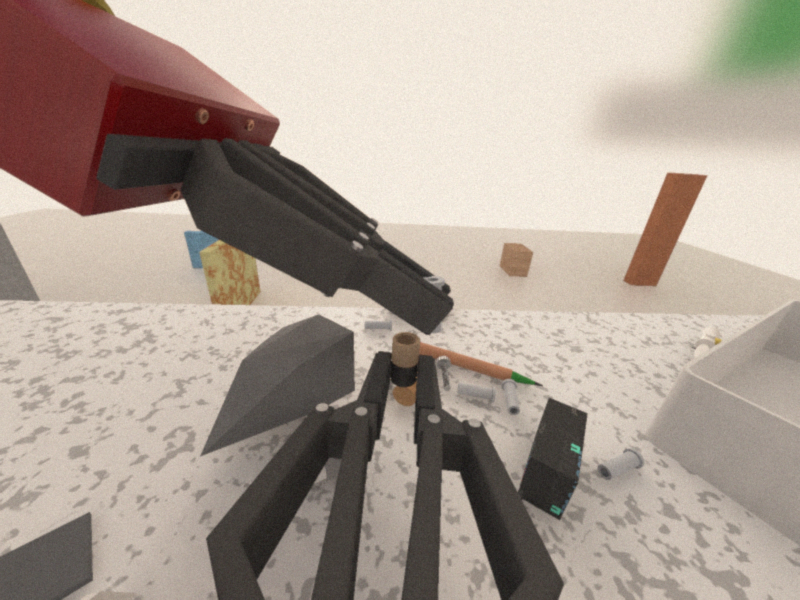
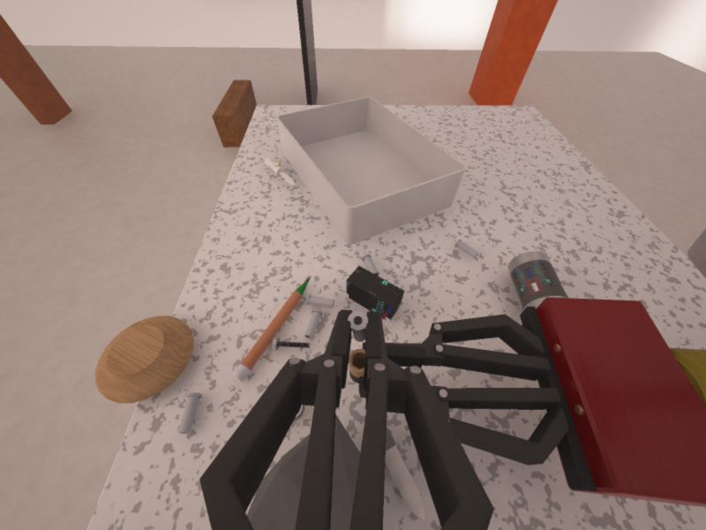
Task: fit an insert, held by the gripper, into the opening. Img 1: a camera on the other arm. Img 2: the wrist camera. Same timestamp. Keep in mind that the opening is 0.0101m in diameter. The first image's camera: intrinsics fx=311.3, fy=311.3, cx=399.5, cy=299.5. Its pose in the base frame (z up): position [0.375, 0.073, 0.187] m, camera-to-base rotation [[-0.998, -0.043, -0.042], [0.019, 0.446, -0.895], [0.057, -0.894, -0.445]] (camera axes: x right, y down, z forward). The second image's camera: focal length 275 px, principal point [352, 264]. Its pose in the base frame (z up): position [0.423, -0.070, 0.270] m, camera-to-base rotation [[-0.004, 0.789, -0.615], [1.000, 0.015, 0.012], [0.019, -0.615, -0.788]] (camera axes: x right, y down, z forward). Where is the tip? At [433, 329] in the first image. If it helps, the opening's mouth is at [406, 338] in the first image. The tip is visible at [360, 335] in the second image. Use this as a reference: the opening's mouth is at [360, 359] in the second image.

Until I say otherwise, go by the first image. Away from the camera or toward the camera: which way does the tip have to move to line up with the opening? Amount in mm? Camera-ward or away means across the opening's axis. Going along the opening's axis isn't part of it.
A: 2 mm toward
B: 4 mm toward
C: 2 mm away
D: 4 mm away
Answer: A

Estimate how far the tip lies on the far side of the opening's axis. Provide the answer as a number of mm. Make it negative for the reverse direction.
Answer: 2

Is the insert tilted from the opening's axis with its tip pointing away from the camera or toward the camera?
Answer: toward

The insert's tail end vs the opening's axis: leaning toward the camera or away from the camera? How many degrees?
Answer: 2° away

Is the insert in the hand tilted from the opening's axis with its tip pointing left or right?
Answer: right

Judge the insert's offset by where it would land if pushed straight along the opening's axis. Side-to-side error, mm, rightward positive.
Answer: 13 mm

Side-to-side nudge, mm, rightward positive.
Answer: -13 mm
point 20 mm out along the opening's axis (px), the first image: [409, 303]
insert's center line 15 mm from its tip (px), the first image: [433, 302]
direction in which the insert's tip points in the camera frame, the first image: [0.05, 0.93, 0.37]
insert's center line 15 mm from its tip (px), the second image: [358, 327]
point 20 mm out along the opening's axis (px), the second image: [360, 347]
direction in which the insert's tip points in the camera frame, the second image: [0.07, 0.53, 0.85]
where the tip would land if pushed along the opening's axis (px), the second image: [359, 339]
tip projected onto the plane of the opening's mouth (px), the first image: [432, 339]

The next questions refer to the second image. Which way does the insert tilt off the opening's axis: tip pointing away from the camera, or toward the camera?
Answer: away
